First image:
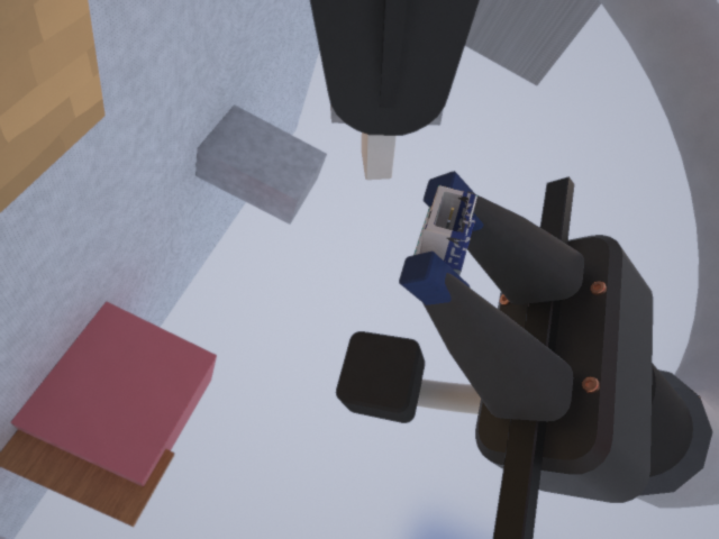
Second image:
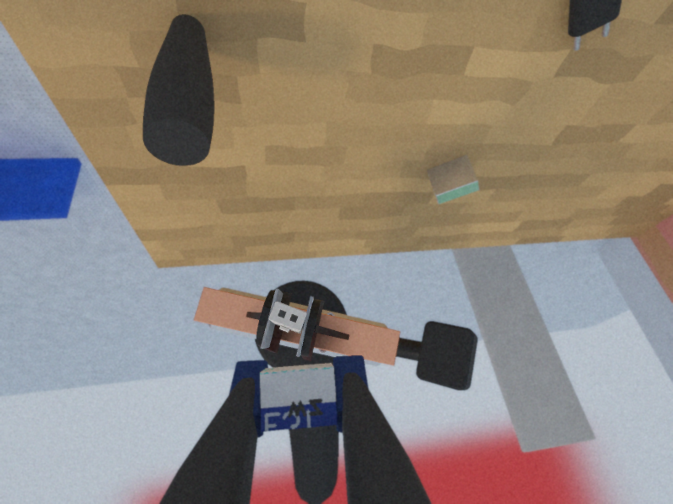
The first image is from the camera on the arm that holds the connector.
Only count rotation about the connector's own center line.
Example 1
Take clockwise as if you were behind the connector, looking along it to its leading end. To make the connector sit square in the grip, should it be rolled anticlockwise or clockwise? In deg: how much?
7° clockwise
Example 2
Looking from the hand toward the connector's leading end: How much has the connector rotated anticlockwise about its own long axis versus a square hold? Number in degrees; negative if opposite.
7
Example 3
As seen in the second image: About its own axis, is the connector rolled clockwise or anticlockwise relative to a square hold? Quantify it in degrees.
7° clockwise
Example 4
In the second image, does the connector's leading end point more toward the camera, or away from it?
toward
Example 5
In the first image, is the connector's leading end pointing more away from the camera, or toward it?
away
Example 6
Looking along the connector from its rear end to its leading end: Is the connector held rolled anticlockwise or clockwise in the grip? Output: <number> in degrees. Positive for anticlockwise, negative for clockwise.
7
